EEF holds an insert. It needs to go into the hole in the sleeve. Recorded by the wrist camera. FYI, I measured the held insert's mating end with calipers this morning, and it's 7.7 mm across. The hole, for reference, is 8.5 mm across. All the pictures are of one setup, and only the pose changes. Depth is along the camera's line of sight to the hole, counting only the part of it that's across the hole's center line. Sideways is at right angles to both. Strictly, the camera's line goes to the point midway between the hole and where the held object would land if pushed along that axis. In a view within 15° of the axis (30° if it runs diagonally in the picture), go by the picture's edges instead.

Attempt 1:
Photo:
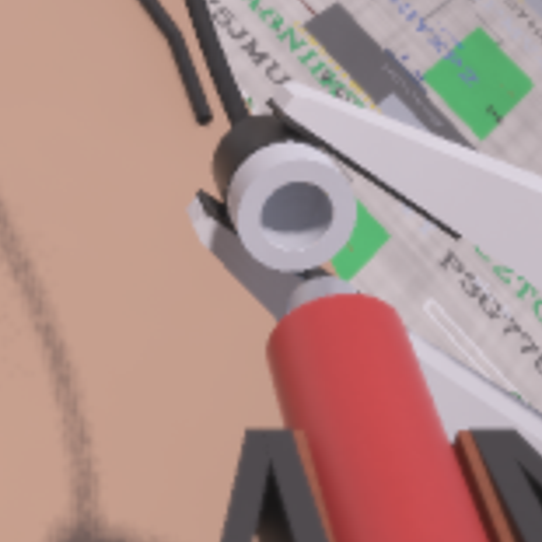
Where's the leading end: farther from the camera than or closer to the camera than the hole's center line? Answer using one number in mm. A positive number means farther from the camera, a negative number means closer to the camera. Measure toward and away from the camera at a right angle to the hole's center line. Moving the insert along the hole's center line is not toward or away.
3.7
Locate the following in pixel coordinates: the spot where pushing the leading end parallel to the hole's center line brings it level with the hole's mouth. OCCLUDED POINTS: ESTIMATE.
(292, 251)
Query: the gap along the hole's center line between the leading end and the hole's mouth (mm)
16.1 mm

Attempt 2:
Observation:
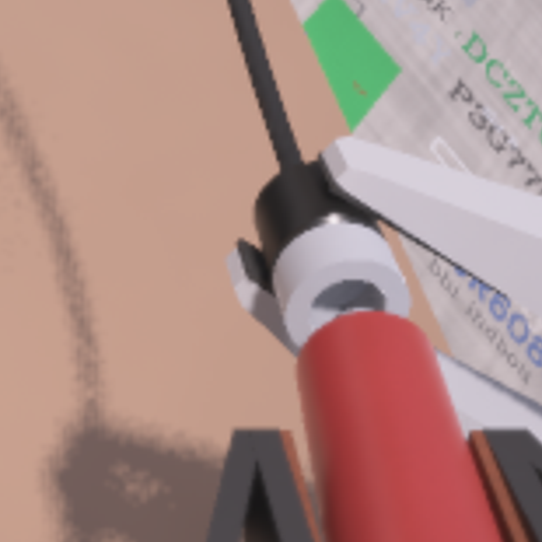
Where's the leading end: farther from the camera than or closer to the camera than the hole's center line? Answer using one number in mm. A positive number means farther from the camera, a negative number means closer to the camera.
0.1
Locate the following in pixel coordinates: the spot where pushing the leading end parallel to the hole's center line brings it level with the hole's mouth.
(347, 312)
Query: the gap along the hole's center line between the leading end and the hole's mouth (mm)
4.7 mm

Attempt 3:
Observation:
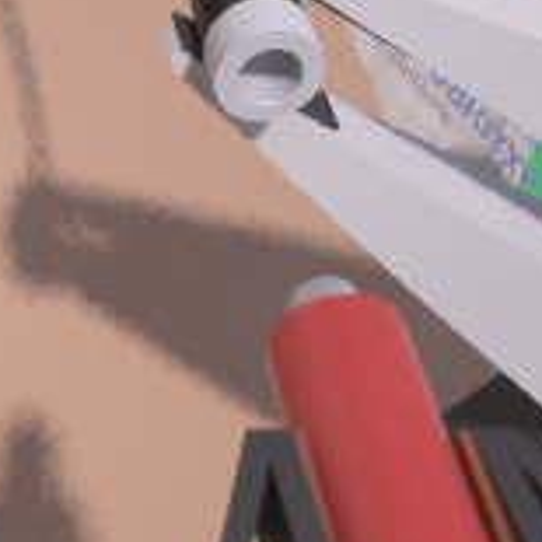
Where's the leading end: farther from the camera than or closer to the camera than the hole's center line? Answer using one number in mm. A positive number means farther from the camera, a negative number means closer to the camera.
1.4
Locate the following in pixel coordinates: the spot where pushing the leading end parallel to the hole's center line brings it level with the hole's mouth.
(253, 91)
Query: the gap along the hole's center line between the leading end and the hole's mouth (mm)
37.6 mm

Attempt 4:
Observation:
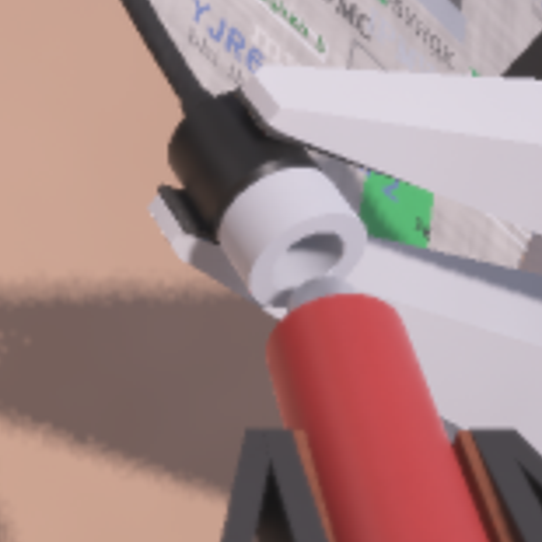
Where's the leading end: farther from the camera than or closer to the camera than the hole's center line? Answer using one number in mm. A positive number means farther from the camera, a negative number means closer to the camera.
2.3
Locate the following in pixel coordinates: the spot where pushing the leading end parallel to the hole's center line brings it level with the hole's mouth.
(304, 278)
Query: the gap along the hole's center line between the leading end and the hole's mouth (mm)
3.8 mm

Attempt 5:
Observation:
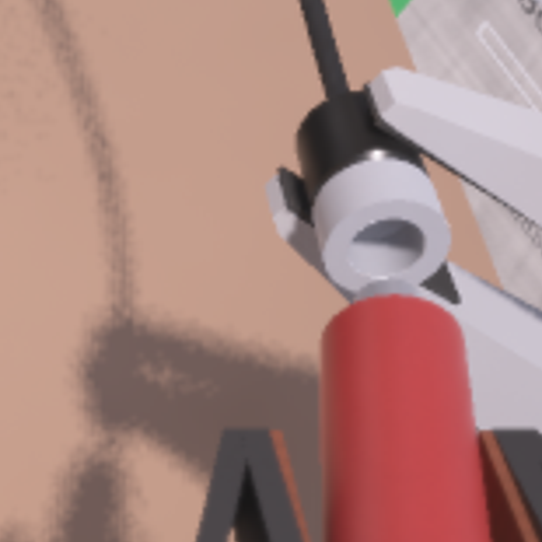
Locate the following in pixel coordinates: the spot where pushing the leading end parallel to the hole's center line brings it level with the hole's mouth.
(371, 249)
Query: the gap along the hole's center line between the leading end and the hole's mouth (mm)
9.4 mm

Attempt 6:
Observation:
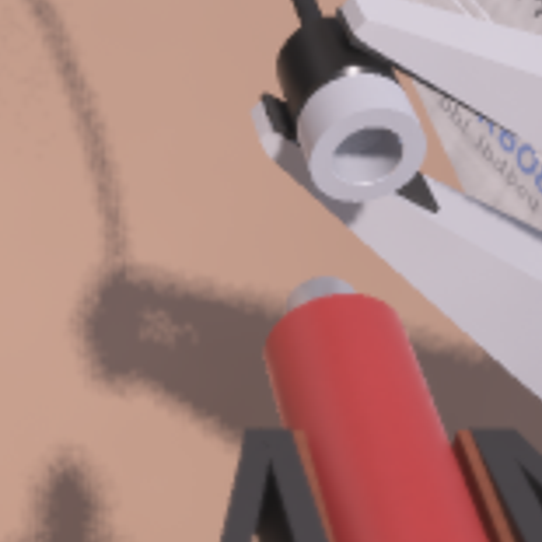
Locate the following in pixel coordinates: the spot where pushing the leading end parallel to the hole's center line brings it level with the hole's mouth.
(276, 166)
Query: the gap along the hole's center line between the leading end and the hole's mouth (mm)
25.1 mm

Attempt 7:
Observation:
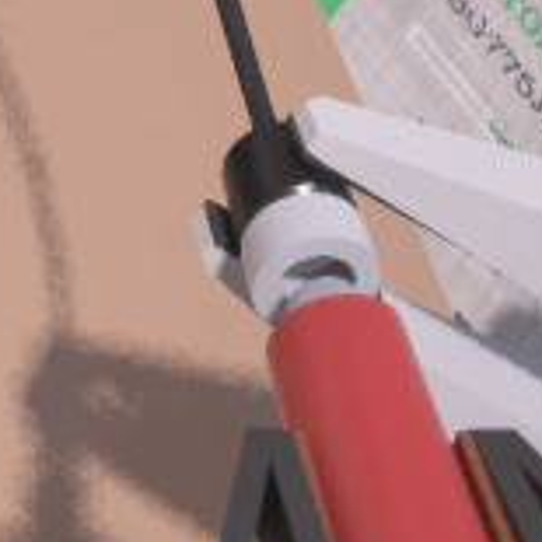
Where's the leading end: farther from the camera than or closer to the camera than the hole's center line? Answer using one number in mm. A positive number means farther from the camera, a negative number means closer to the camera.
0.0
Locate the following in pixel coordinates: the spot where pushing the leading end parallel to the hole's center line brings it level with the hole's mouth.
(316, 286)
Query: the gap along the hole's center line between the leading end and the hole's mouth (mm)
2.6 mm

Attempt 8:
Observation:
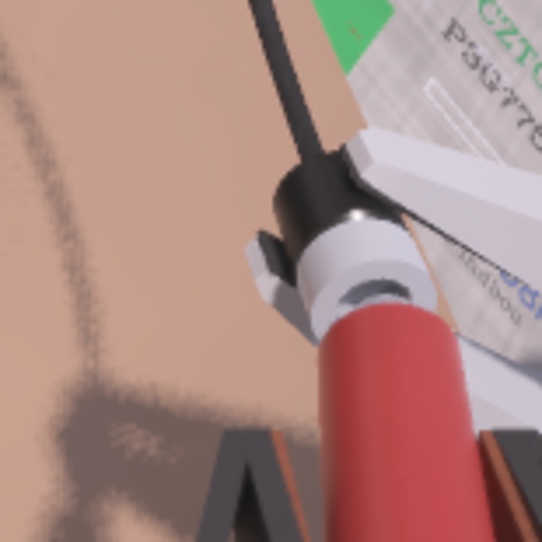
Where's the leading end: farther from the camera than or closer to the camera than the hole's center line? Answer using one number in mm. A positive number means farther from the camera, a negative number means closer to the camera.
-1.2
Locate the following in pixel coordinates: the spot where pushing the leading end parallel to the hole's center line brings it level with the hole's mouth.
(375, 300)
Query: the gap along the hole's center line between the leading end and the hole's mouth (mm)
3.7 mm
